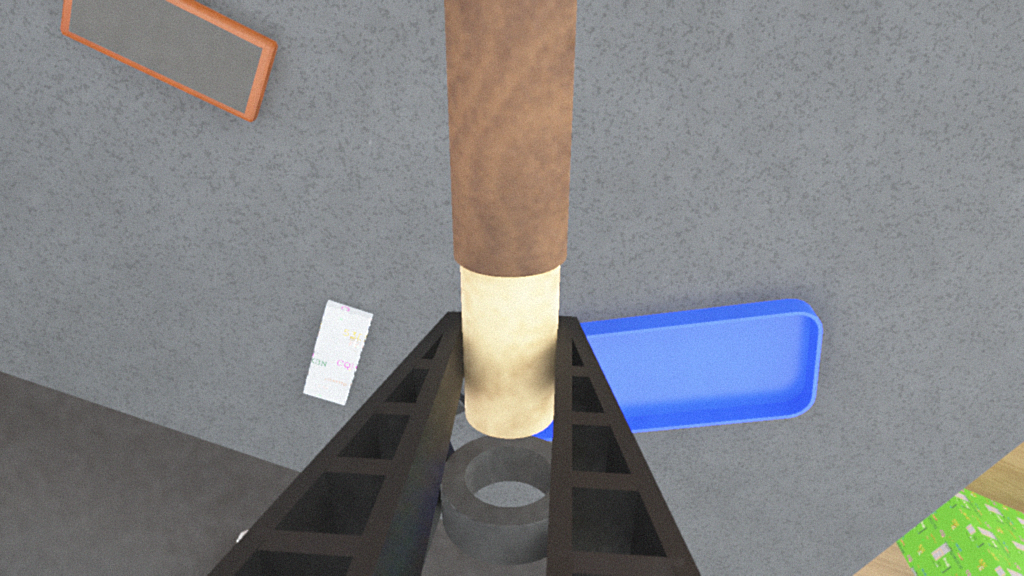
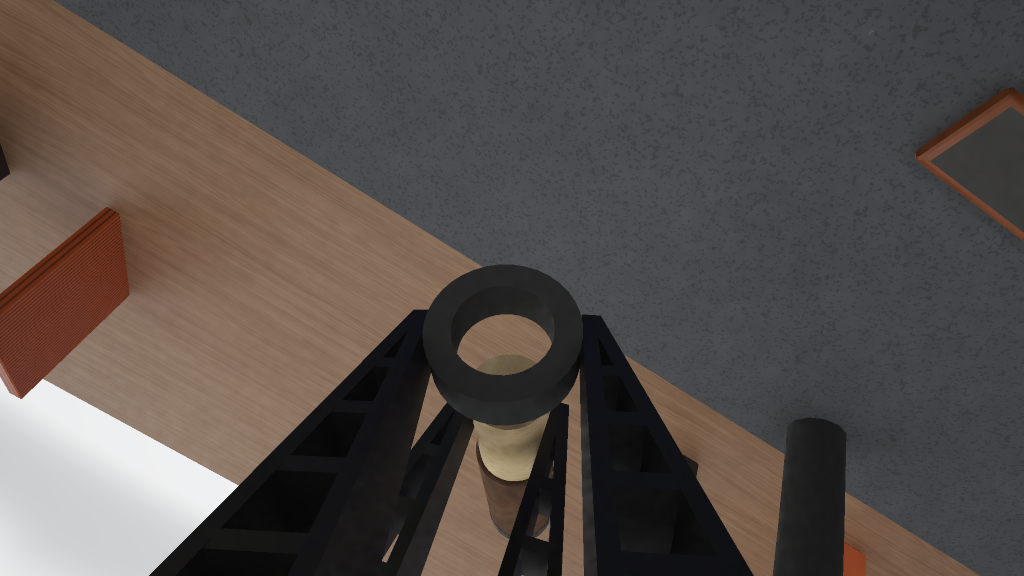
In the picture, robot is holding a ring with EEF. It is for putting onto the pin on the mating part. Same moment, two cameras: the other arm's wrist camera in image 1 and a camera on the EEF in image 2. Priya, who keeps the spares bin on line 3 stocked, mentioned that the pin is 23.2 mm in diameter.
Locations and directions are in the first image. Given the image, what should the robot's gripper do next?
It's lined up and straight, so push it straight on.
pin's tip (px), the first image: [509, 410]
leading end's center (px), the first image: [509, 474]
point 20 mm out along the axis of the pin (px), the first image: [509, 471]
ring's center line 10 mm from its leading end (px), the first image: [509, 503]
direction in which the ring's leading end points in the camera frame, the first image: [0.00, -0.91, -0.41]
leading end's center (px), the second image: [505, 355]
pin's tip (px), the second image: [508, 390]
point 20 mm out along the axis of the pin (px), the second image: [505, 356]
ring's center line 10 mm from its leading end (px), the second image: [503, 335]
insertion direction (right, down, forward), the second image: [0.04, 0.57, 0.82]
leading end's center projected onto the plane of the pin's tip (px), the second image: [508, 391]
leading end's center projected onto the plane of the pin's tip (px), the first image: [509, 411]
